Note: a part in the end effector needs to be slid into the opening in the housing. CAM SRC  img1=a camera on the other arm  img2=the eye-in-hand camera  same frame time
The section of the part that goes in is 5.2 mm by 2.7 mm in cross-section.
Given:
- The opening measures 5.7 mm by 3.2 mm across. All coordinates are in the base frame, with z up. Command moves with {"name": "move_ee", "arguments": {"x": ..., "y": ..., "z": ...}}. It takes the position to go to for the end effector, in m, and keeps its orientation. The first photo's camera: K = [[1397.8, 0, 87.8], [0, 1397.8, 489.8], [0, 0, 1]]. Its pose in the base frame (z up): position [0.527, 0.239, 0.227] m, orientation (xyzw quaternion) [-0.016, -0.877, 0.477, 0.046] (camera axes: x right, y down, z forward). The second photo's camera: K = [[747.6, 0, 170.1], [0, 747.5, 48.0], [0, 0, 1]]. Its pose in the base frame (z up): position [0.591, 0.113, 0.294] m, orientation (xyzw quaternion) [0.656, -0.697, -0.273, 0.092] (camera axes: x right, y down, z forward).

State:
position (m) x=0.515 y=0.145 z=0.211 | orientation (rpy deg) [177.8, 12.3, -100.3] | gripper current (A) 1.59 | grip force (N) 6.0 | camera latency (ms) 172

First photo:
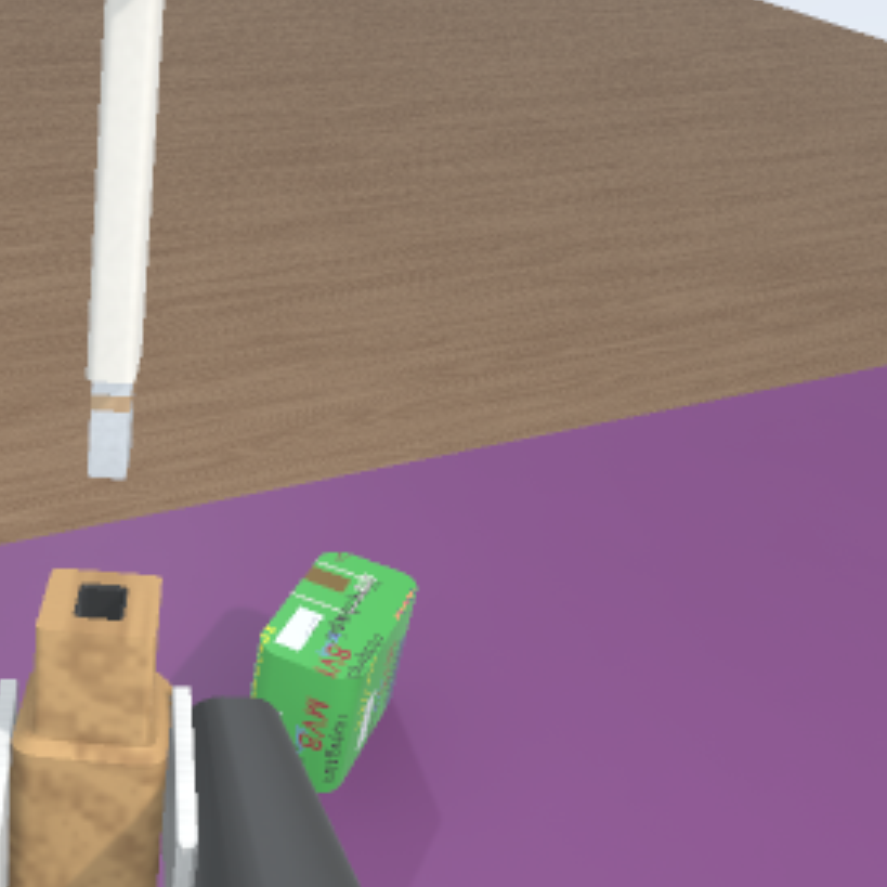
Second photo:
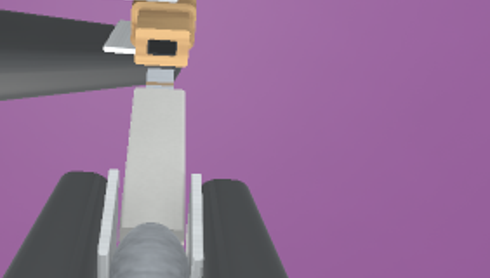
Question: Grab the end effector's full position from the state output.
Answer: x=0.515 y=0.145 z=0.211
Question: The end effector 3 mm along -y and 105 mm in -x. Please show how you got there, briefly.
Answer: Now at x=0.515 y=0.145 z=0.211
Move by x=-0.105 y=-0.003 z=0.000
x: 0.515 - 0.105 = 0.410
y: 0.145 - 0.003 = 0.142
z: 0.211 + 0.000 = 0.211
=> {"name": "move_ee", "arguments": {"x": 0.410, "y": 0.142, "z": 0.211}}
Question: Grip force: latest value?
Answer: 6.0 N
